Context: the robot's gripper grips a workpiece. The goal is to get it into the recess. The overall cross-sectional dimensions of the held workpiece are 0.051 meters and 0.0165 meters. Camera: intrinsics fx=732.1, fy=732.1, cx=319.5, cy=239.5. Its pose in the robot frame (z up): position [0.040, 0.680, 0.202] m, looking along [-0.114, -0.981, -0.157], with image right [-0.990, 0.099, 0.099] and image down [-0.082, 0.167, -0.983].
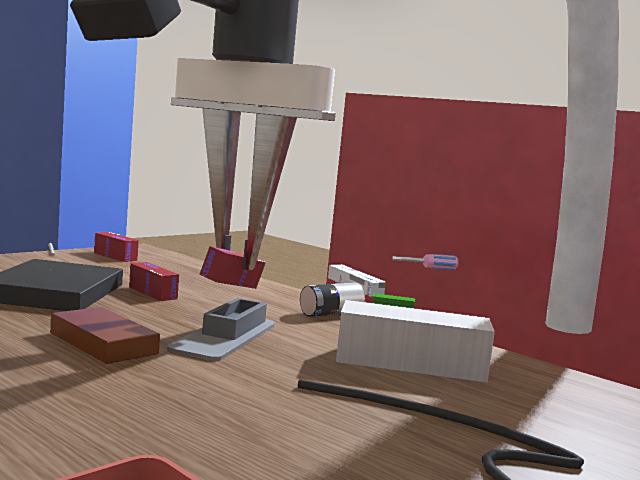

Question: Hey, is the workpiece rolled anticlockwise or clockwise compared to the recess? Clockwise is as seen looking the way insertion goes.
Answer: clockwise
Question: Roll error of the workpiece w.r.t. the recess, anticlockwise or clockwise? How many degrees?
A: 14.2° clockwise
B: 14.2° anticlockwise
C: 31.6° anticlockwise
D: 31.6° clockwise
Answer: A
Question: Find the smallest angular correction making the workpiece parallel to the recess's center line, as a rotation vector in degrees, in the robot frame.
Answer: [-5, 15, 0]
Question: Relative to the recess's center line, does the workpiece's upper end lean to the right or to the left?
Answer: right
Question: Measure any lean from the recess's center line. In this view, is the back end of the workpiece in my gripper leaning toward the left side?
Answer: No
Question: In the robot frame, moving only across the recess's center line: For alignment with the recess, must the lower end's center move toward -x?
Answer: yes
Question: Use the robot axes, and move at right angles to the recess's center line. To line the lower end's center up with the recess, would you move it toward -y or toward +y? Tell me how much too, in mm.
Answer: Hard to tell from this view: probably between 3.0 mm -y and 9.0 mm +y. I'd look again from closer, or from another side.
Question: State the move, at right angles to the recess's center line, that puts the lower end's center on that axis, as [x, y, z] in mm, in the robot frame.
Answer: [-7.4, 3.2, 0.0]
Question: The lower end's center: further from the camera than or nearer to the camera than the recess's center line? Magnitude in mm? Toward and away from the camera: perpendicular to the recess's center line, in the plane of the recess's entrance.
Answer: Unclear from this view: somewhere between 7.0 mm nearer and 6.0 mm further. A closer look or another angle would help.
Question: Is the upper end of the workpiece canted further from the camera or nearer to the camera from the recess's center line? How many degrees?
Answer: further, 5.5°
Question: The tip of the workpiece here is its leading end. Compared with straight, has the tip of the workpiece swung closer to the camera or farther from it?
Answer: closer
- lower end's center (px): (228, 282)
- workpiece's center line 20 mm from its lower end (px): (237, 256)
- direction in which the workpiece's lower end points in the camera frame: [-0.35, 0.94, 0.03]
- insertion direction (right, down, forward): [-0.10, 0.98, 0.16]
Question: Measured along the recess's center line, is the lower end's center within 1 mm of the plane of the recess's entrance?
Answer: no
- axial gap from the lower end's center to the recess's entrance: 18.4 mm
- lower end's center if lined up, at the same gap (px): (238, 283)
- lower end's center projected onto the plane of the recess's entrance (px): (226, 306)
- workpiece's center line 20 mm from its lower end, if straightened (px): (230, 255)
